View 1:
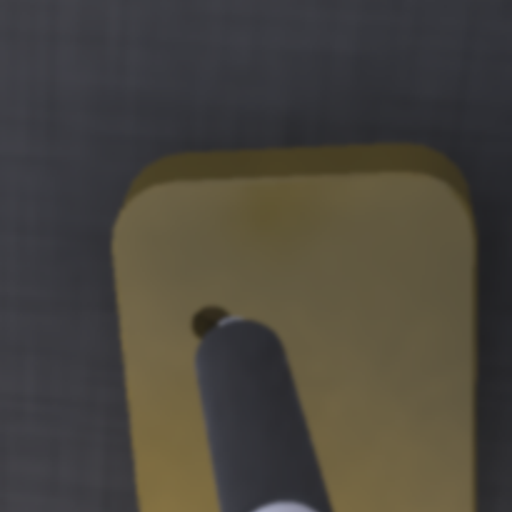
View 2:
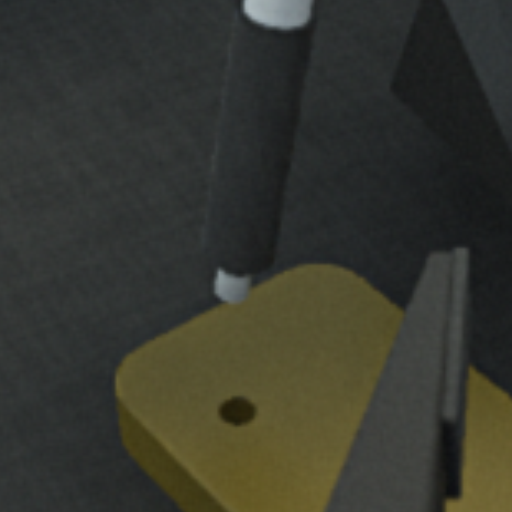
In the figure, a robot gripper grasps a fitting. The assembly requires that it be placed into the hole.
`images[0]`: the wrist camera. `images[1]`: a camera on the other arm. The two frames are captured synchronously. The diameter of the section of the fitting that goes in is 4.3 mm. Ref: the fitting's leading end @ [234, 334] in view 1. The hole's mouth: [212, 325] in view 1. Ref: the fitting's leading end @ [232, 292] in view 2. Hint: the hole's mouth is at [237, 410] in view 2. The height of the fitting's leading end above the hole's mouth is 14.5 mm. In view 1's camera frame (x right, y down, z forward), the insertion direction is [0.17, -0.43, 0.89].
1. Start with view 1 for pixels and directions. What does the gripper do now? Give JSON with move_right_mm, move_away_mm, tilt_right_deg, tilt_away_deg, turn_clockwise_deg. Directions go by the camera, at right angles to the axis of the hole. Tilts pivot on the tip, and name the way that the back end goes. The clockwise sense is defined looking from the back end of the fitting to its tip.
{"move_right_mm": -2.5, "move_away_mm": 6.5, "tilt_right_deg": -10, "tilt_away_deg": 2, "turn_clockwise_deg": 0}
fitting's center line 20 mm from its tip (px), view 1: [255, 424]
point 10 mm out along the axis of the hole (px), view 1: [205, 364]
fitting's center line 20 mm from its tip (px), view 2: [252, 160]
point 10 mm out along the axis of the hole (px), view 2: [236, 356]
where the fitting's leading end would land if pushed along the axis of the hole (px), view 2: [234, 372]
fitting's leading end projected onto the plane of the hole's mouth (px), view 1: [243, 279]
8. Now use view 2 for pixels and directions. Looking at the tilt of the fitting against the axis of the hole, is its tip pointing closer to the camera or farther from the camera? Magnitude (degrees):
6 degrees closer
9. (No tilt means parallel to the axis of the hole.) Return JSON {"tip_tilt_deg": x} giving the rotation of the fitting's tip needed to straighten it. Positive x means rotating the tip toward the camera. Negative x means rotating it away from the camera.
{"tip_tilt_deg": -6}
